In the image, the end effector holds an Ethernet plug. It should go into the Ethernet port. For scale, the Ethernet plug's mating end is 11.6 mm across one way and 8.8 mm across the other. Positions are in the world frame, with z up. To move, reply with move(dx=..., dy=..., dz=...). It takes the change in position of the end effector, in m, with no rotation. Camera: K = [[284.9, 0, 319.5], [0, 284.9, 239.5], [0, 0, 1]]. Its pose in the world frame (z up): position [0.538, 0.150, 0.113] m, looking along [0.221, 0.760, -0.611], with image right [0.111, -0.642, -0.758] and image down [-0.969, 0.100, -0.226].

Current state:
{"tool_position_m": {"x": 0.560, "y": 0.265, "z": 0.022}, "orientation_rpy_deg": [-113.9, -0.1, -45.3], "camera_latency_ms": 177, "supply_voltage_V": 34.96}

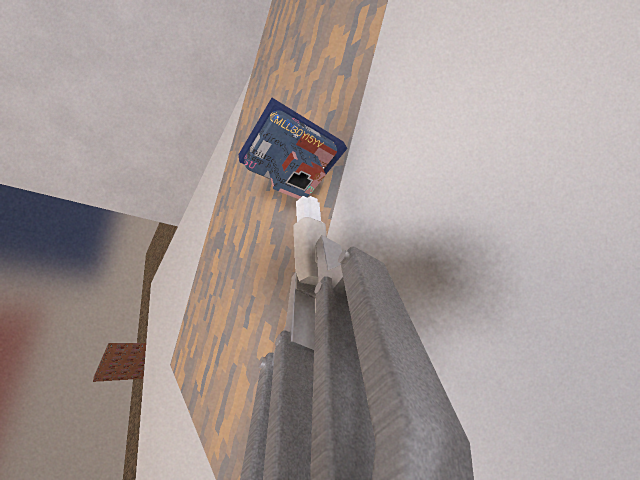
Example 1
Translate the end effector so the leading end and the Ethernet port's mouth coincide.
move(dx=0.011, dy=0.003, dz=0.006)
